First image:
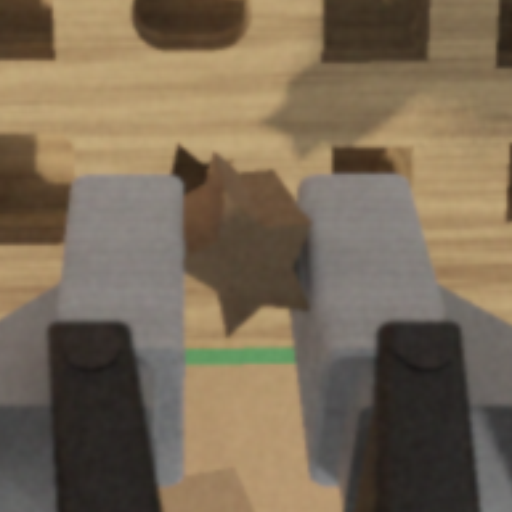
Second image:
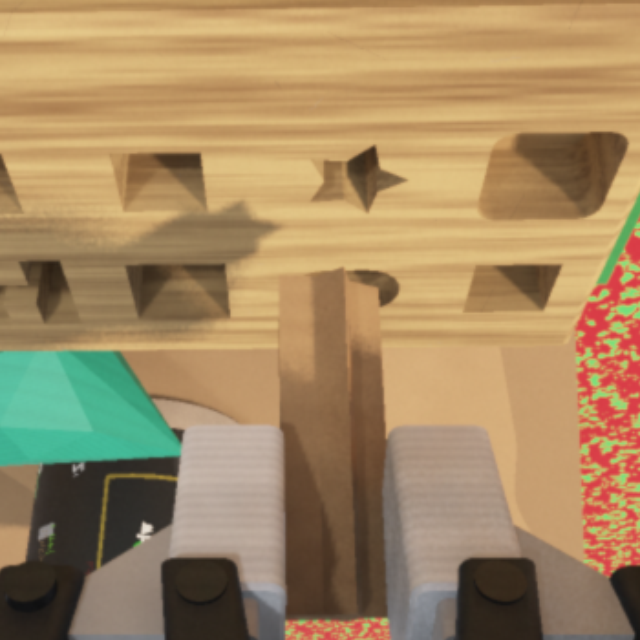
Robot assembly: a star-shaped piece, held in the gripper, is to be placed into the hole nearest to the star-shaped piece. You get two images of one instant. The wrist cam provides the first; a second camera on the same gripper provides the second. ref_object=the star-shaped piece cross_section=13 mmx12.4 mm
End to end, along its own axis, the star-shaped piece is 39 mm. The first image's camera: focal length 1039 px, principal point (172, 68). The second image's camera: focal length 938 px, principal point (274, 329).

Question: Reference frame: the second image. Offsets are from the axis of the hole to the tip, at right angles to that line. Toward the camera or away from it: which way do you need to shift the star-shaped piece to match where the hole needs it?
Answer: Toward
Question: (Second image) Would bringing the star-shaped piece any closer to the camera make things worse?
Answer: No
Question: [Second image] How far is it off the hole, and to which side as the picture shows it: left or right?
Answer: 4.6 mm to the left
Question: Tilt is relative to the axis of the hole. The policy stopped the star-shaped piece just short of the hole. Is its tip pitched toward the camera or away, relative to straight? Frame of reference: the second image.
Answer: Its tip is pitched toward the camera.
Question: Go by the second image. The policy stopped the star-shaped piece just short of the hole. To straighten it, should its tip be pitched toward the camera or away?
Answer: Its tip should be pitched away from the camera.
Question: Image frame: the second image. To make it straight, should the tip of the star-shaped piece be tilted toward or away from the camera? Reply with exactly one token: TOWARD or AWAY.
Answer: AWAY
